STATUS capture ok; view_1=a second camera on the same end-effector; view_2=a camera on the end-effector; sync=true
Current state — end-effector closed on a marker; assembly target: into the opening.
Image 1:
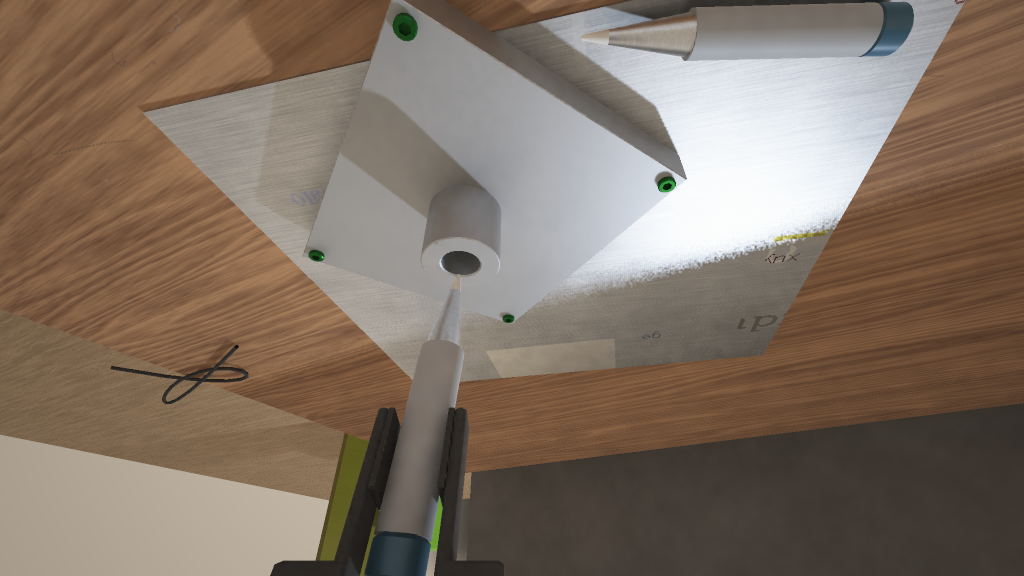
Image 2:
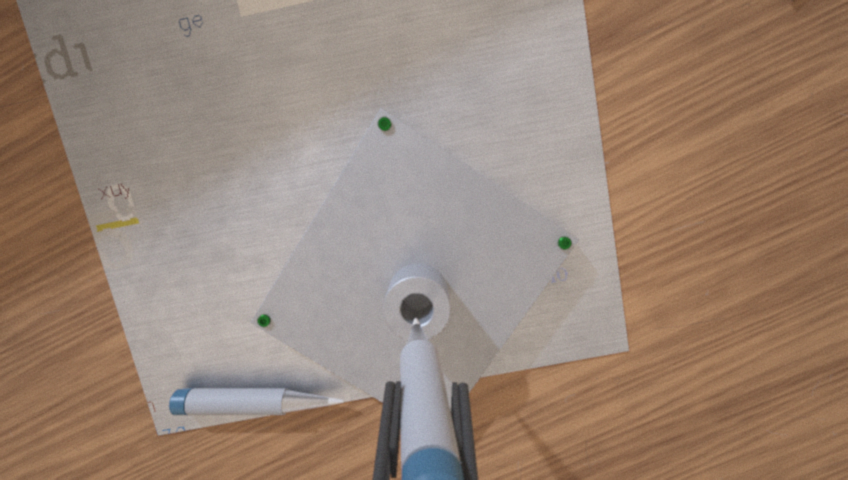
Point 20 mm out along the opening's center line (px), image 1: (456, 309)
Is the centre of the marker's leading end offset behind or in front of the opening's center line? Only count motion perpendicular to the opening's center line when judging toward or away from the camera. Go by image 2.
Behind
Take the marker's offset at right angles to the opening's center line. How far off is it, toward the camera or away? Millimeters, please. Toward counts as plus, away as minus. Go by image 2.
-2 mm
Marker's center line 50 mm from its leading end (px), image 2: (422, 387)
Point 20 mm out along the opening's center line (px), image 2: (415, 326)
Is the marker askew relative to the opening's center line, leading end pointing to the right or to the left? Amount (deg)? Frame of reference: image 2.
Left, 5°
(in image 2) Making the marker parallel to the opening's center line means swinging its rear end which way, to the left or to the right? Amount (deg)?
Left, 5°
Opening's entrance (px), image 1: (460, 264)
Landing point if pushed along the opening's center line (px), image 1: (460, 260)
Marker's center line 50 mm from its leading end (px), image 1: (431, 405)
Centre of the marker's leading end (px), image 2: (415, 320)
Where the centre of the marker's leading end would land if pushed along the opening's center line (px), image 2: (416, 314)
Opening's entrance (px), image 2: (416, 309)
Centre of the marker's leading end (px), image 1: (458, 275)
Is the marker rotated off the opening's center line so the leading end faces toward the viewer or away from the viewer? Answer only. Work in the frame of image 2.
Toward
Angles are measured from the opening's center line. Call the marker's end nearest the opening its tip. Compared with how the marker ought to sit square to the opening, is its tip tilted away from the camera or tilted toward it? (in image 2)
Toward it
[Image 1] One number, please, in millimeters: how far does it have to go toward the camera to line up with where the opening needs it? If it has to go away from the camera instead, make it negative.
-2 mm
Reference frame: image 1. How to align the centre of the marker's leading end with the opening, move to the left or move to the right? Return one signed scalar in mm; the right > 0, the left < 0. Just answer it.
0
